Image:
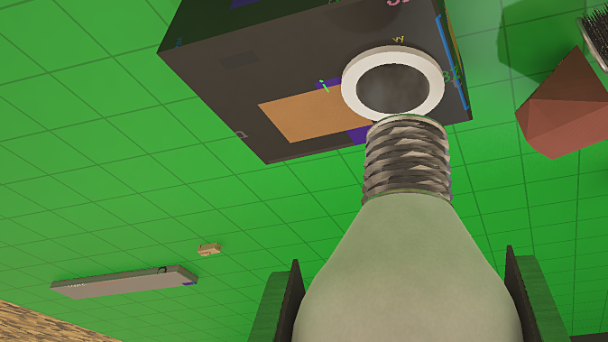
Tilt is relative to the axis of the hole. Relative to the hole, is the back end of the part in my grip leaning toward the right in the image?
No
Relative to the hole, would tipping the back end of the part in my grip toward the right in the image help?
Yes
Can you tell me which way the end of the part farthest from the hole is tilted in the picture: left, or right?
Left
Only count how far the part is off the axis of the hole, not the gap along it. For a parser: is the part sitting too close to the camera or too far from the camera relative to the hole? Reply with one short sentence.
It is too close to the camera.
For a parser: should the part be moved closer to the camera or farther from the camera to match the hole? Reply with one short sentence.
It should be moved farther from the camera.
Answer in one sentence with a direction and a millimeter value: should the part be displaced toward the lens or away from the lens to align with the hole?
It should be displaced 9.5 mm away from the lens.
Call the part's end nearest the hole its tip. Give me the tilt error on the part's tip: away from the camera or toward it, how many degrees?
Toward the camera, 3°
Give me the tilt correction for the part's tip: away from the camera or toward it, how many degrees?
Away from the camera, 3°
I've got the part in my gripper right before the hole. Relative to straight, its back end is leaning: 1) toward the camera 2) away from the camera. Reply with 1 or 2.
2
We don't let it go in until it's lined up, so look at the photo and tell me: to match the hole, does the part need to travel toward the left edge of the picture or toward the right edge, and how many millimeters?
Toward the left edge, 4.1 mm
